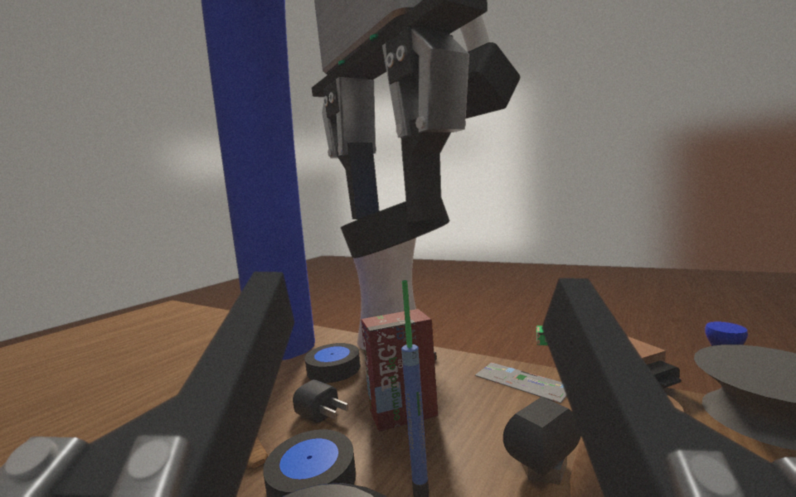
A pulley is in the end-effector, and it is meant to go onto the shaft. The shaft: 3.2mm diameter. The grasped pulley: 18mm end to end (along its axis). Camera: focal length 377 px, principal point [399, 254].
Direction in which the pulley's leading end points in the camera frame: [0.35, 0.93, 0.09]
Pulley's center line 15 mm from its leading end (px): [391, 214]
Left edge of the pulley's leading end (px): [352, 258]
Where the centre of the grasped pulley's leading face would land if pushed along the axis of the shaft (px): [404, 278]
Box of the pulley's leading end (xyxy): [352, 221, 450, 258]

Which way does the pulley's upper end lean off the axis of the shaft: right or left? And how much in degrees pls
Left, 16°
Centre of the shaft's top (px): [404, 280]
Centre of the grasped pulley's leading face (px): [401, 239]

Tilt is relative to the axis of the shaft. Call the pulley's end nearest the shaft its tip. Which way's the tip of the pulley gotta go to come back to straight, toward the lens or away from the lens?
Away

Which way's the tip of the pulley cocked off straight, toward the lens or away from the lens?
Toward

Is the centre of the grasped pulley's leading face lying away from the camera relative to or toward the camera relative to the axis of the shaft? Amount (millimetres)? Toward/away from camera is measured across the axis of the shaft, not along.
Hard to tell from this view: somewhere between 1.0 mm toward and 9.0 mm away. I'd look again from closer, or from another side.
